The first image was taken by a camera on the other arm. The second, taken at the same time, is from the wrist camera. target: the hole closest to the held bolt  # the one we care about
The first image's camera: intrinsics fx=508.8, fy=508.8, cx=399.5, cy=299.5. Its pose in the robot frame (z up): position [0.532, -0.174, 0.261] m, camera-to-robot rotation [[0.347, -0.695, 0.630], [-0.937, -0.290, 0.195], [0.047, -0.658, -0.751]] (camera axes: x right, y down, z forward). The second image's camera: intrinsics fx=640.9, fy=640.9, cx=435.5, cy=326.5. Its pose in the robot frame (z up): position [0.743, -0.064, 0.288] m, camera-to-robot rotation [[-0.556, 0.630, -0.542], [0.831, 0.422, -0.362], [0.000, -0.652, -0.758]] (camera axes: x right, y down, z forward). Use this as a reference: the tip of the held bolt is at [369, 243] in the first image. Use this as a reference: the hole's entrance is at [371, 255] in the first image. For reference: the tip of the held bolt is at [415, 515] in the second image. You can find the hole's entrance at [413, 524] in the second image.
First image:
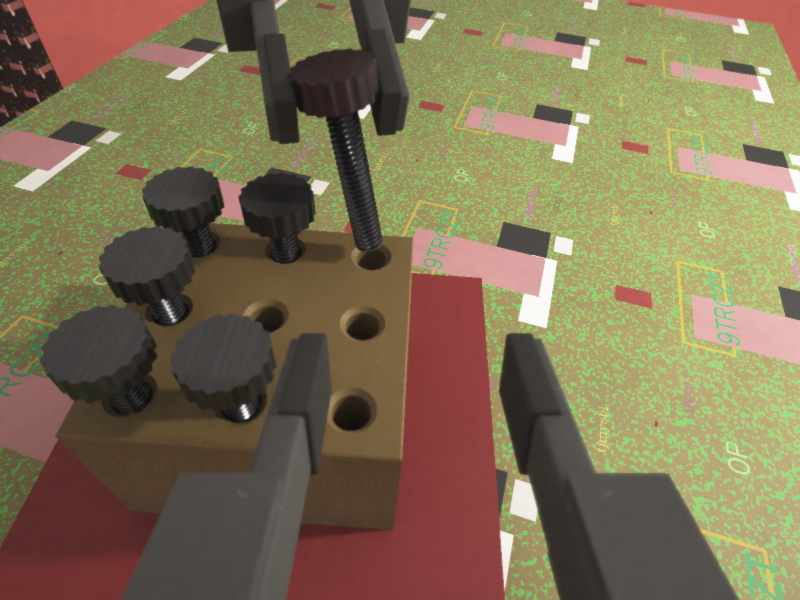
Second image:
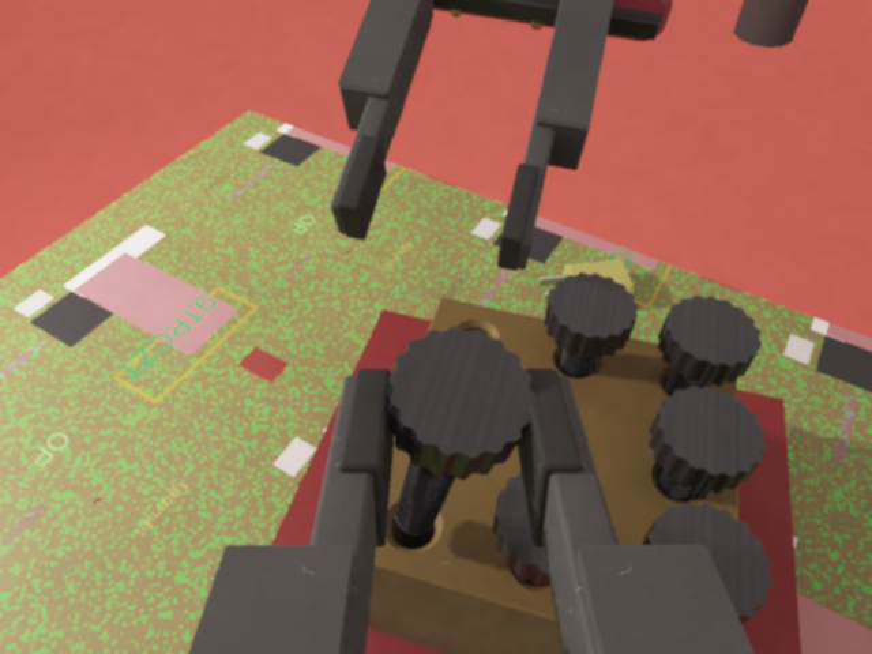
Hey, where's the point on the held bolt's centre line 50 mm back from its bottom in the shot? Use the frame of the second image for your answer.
[443, 441]
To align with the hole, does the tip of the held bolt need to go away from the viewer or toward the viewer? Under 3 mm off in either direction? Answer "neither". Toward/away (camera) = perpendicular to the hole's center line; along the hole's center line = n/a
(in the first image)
neither
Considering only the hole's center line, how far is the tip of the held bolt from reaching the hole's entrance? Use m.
0.007 m
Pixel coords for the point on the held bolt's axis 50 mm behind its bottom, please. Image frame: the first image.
[346, 135]
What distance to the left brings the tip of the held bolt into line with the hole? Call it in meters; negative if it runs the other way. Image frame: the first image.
-0.001
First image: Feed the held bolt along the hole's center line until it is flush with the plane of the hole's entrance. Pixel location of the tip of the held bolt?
[369, 255]
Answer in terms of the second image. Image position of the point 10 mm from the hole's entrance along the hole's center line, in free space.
[412, 509]
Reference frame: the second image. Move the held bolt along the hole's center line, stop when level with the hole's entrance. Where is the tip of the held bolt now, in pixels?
[415, 525]
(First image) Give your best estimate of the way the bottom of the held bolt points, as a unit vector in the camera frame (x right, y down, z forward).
[0.12, 0.69, 0.71]
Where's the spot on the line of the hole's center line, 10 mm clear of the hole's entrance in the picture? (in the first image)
[371, 238]
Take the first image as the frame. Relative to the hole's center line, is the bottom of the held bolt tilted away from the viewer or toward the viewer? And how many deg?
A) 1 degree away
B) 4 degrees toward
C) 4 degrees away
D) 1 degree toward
B
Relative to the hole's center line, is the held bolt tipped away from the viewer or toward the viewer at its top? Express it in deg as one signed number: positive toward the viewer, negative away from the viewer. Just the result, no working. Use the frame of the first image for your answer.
-4
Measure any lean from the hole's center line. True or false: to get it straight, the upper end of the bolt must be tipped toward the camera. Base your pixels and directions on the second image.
False
